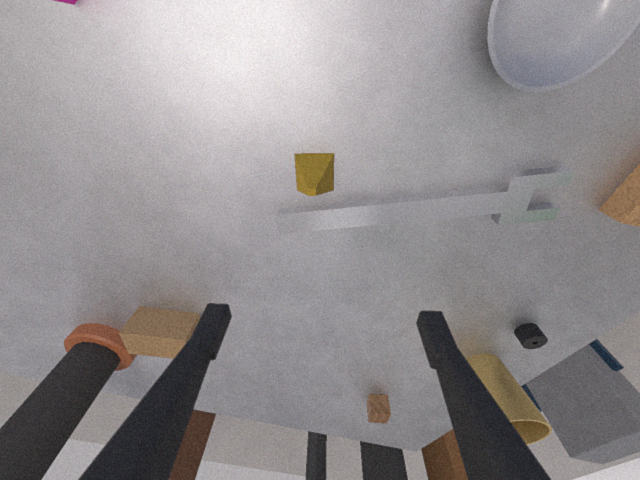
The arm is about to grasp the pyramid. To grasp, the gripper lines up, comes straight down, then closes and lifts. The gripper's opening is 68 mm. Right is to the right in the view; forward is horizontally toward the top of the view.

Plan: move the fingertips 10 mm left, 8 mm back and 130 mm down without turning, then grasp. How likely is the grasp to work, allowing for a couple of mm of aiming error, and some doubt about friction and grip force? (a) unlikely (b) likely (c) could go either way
b

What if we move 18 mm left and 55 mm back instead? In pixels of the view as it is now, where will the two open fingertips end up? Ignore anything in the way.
(215, 385) and (356, 391)

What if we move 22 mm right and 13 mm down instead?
(295, 286) and (464, 291)

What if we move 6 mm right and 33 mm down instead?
(266, 256) and (412, 260)

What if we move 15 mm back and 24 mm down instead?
(252, 292) and (397, 296)
